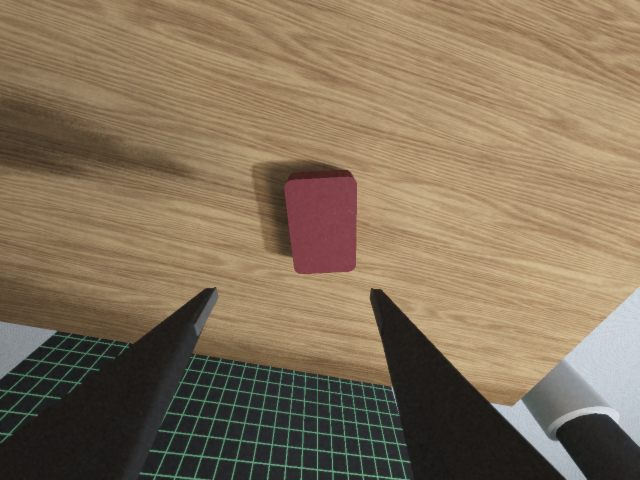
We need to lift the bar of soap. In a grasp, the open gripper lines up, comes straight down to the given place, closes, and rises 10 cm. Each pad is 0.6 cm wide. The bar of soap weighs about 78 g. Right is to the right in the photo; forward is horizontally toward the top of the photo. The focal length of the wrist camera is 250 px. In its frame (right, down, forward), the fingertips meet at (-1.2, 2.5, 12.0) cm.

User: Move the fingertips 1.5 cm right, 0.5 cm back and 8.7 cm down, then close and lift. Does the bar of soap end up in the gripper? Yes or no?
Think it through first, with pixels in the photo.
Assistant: Open fingertips: (276, 226) and (367, 227)
Their height above the table: 1.7 cm
Way in: clear.
The fingers overlap it by 0.6 cm from their tips.
Width at the pads: 5.1 cm
Once gripped, the pads press on it head-on.
Weight: about 78 g
Center of mass: (322, 224), 0.1 cm horizontally from the middle of where it's gripped
The pads can hold that.
Answer: Yes
